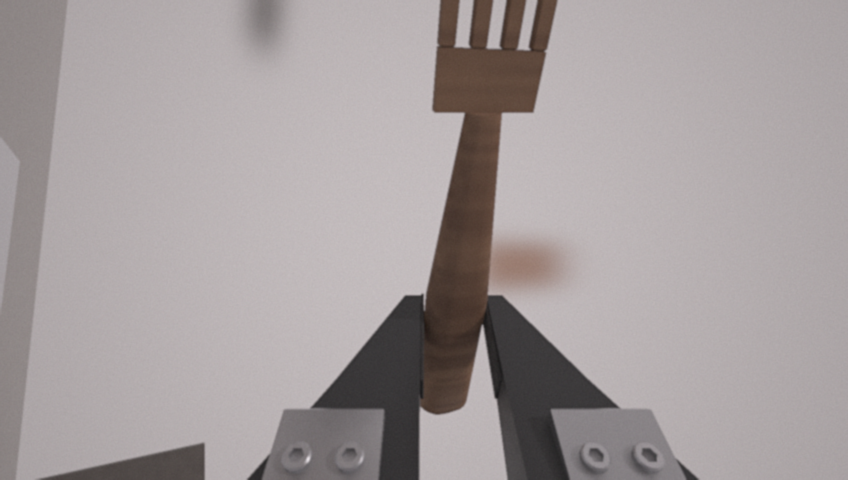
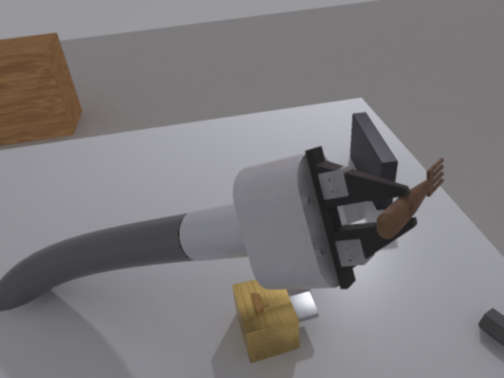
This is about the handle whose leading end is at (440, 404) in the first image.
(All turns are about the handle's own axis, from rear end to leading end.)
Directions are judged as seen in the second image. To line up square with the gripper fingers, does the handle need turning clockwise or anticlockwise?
anticlockwise
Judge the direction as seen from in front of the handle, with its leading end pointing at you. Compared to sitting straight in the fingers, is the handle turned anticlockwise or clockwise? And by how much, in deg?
14° clockwise
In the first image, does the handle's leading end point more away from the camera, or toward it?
away
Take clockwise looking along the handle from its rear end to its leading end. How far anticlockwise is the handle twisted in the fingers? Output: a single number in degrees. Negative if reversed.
14
